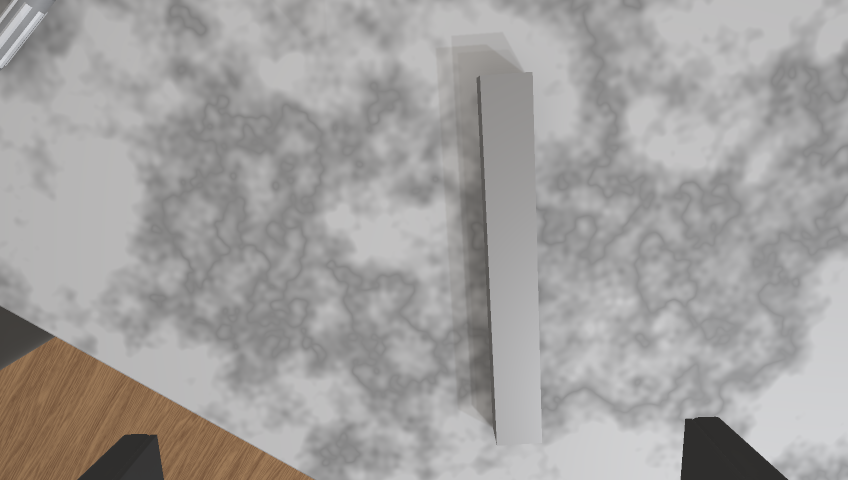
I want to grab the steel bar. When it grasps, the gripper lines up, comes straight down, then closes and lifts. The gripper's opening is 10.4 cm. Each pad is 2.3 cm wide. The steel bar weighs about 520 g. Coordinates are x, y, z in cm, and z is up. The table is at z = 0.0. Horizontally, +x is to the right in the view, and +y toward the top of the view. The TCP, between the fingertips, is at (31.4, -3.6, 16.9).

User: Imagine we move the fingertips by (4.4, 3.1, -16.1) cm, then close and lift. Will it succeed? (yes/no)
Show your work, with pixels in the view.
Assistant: Open fingertips: (406, 205) and (627, 198)
Their height above the table: 0.8 cm
Way in: clear.
The fingers overlap it by 0.8 cm from their tips.
Width at the pads: 2.2 cm
Once gripped, the pads press on it head-on.
Weight: about 520 g
Center of mass: (510, 268), 3.2 cm horizontally from the middle of where it's gripped
The pads can hold that.
Answer: yes

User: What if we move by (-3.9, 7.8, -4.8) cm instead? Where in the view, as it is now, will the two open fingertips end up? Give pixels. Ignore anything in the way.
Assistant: (66, 95) and (472, 82)

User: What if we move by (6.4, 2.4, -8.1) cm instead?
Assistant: (459, 264) and (770, 255)
